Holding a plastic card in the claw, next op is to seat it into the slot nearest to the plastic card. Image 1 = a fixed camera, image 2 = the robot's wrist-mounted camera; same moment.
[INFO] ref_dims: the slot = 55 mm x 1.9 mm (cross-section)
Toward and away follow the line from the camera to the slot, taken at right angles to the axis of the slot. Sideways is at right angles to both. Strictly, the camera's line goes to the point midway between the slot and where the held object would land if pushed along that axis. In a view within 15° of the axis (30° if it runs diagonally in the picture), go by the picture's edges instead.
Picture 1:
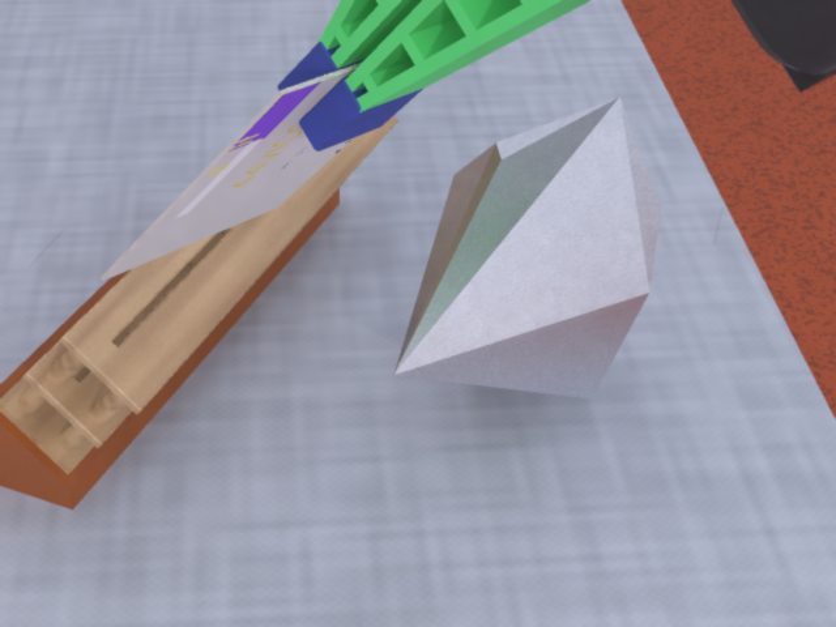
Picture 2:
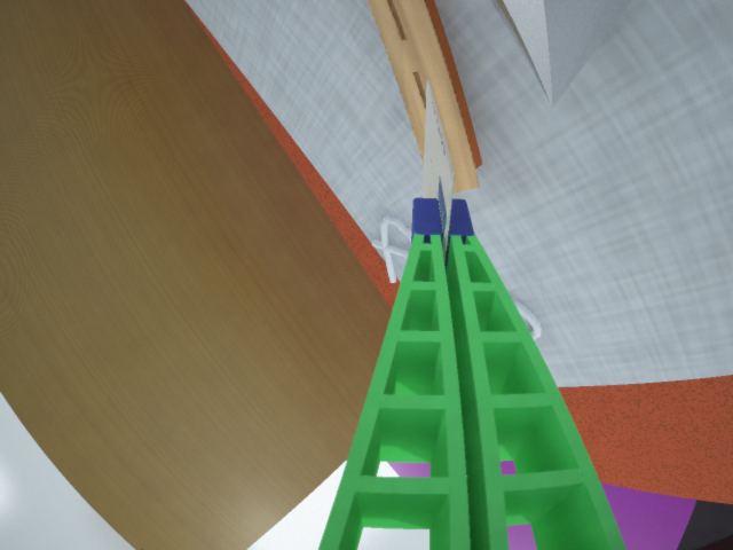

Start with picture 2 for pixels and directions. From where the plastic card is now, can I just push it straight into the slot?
Not yet. Swing the plastic card's rear end 3° left and 9° up in the image, pivoting on its leading end. Turn it 18° counterclockwise, as seen from its rear end. Shift the plastic card 3.4 mm right and 2.5 mm up in the image. Then push it straight in.
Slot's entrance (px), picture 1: (176,281)
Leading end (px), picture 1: (193,241)
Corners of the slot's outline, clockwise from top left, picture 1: (226,223), (231,229), (120,345), (113,339)
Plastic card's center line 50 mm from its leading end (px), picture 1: (294,143)
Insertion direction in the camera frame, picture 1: [-0.61, 0.47, 0.64]
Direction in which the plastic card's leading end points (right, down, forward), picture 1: [-0.54, 0.38, 0.75]
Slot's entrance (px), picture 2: (432,126)
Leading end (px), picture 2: (425,138)
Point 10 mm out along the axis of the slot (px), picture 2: (433,130)
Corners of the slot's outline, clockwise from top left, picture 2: (413,73), (417,72), (449,176), (445,177)
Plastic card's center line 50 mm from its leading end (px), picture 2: (434,195)
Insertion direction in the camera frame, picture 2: [0.12, -0.55, 0.83]
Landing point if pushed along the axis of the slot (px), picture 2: (425,130)
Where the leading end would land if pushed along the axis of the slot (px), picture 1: (161,271)
